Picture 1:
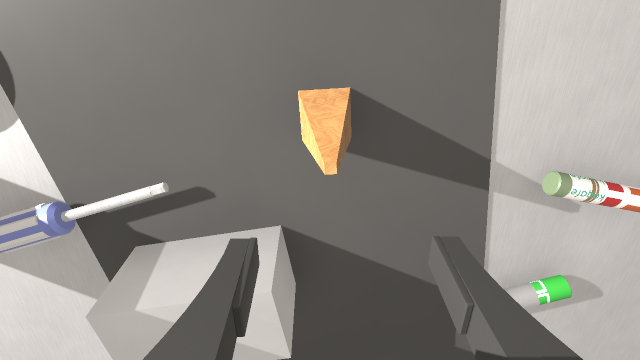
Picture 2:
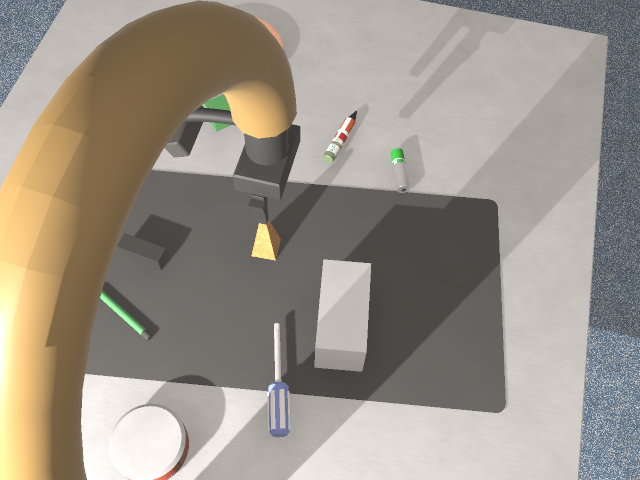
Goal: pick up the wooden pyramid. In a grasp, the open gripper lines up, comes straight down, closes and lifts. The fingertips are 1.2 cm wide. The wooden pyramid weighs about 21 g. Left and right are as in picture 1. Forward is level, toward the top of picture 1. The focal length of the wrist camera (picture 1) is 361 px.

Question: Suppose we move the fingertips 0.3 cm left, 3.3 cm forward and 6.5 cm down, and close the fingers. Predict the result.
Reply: The fingers miss it, and close on air.

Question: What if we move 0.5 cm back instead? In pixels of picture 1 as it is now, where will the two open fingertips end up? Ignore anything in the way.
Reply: [259, 261] and [427, 260]

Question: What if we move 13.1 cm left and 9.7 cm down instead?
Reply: [57, 148] and [160, 148]

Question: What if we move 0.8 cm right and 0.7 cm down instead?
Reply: [282, 238] and [444, 236]

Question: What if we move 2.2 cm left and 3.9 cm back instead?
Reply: [209, 329] and [360, 327]
